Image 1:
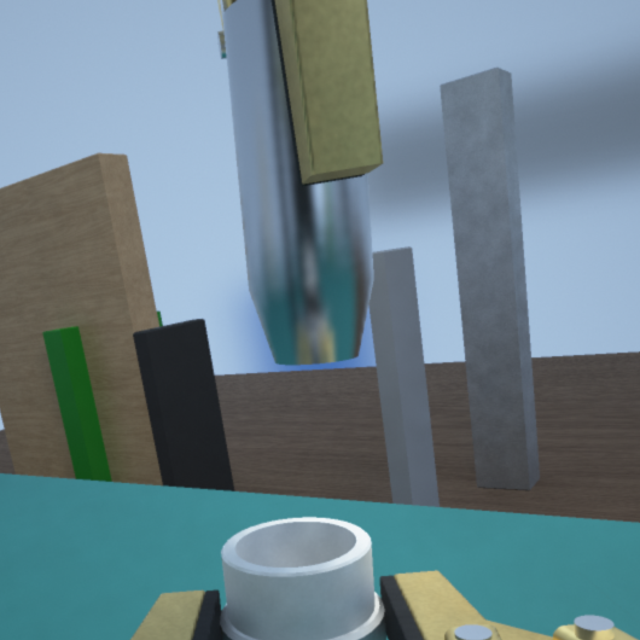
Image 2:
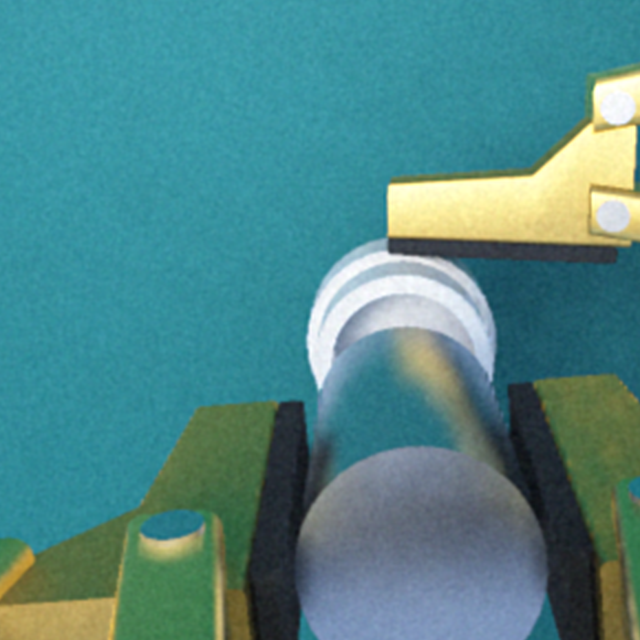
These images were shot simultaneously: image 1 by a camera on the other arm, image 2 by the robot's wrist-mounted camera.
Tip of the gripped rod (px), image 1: (316, 358)
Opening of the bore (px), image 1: (295, 542)
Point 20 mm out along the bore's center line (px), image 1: (285, 424)
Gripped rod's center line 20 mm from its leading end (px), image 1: (306, 227)
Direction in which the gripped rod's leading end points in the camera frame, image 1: [0.09, 0.97, 0.22]
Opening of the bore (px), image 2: (403, 364)
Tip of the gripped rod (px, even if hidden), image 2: (404, 384)
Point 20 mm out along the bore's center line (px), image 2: (407, 408)
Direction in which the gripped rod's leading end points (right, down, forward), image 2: [0.03, -0.09, 1.00]
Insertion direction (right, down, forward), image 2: [0.03, -0.09, 1.00]
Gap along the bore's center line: 29.9 mm
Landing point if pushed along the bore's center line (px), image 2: (398, 322)
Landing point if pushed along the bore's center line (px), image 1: (330, 537)
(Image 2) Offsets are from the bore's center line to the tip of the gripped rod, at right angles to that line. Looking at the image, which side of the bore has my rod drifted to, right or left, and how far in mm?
Left, 0.7 mm
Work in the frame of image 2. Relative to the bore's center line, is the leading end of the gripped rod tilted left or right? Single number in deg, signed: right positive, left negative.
0
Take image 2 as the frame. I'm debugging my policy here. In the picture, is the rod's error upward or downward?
Upward
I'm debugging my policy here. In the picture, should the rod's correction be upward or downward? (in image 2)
Downward
